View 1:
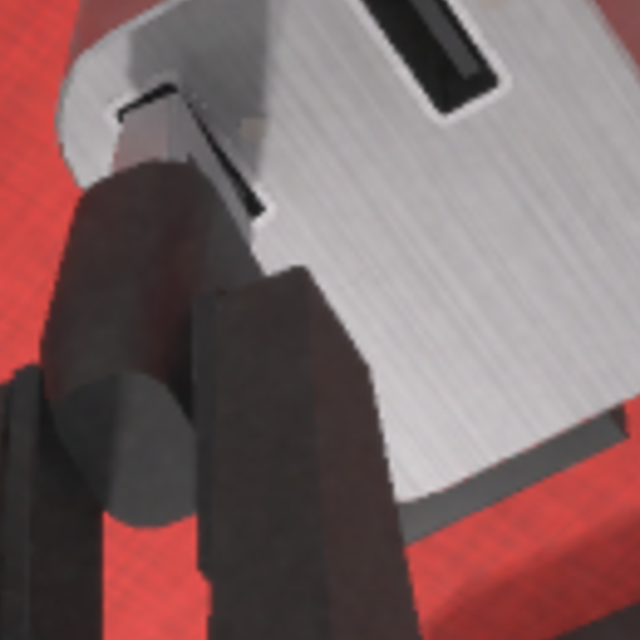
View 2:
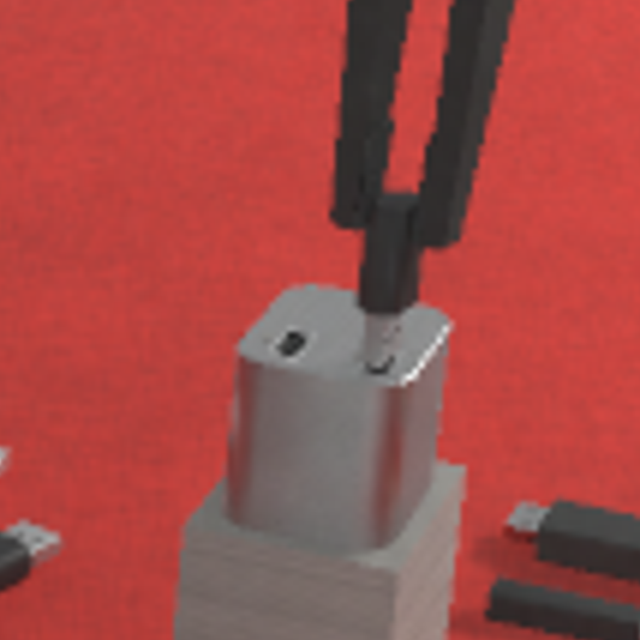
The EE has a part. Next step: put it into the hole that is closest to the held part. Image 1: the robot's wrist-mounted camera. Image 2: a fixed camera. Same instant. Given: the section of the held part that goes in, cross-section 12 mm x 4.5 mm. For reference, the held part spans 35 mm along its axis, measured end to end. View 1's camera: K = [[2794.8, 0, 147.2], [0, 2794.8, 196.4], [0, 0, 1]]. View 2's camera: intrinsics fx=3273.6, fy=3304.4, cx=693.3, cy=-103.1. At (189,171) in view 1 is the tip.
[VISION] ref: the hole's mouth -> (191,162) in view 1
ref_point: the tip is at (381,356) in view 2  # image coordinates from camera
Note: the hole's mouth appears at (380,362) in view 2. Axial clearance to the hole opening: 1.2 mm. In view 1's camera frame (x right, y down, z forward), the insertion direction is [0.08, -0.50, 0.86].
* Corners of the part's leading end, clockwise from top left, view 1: (121,113), (179,89), (256,228), (199,250)
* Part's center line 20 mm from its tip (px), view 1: (161,319)
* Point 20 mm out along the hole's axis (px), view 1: (171,313)
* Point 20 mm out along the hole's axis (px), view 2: (390,272)
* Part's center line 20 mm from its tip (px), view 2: (391,267)
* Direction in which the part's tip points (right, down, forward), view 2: [-0.13, 0.95, 0.29]
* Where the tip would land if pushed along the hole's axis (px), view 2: (380,362)
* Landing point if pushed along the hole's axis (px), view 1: (190,162)
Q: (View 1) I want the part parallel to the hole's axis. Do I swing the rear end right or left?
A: Right
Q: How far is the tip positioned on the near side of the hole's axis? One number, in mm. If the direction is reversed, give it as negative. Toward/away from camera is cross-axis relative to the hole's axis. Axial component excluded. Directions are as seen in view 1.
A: 0.0
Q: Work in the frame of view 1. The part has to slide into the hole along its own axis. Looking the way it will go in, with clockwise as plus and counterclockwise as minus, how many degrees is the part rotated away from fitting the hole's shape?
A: +7°
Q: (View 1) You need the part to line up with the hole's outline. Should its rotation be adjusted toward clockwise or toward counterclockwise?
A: It should be adjusted toward counterclockwise.
